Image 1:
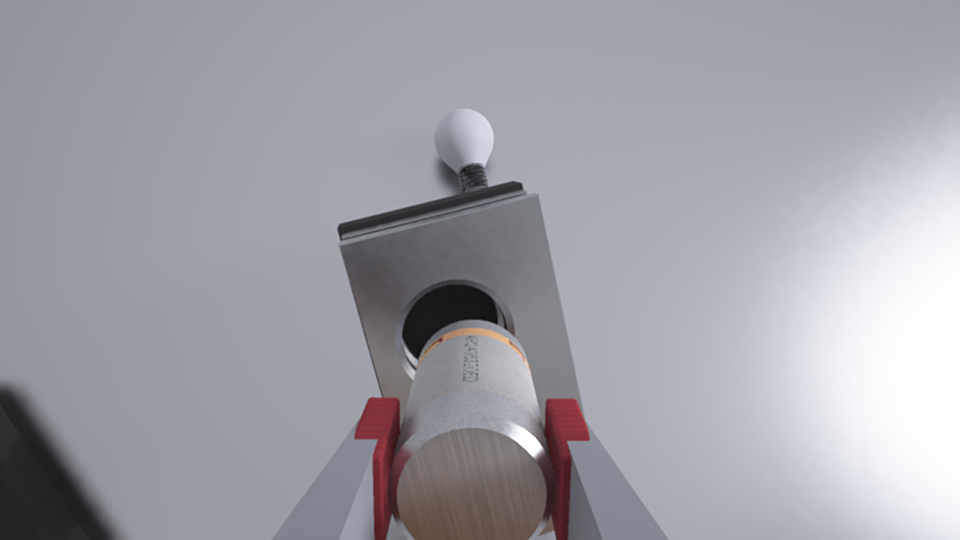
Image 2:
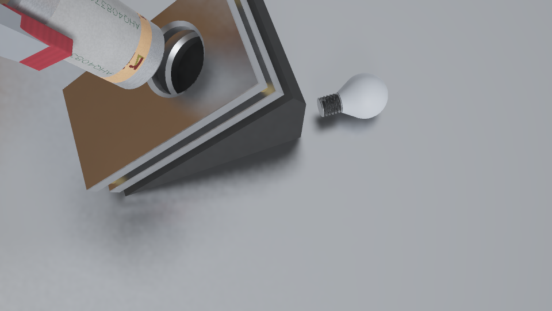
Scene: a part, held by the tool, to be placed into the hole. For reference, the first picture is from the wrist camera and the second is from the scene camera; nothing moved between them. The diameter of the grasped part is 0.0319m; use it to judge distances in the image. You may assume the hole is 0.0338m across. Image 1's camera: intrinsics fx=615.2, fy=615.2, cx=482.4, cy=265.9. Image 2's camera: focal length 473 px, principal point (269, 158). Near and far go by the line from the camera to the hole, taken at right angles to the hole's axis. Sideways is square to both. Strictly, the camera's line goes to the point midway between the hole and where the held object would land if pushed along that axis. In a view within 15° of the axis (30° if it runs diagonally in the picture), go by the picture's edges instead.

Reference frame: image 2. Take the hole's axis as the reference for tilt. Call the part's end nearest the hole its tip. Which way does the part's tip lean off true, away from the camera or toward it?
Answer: Toward
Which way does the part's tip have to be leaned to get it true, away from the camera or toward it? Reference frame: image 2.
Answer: Away
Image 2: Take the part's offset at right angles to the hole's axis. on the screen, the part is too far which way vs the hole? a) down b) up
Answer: a
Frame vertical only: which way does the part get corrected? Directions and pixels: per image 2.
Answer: Toward the top
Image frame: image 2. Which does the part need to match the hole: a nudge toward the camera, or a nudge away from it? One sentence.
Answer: It needs a nudge toward the camera.
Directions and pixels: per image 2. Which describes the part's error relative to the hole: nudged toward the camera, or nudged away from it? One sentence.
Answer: It's nudged away from the camera.
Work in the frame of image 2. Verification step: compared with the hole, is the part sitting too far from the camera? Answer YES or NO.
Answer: YES
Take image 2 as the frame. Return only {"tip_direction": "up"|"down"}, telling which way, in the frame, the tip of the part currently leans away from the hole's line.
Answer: {"tip_direction": "down"}
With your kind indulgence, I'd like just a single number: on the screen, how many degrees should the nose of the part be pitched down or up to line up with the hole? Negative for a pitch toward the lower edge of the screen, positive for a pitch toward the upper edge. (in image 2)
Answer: +7°
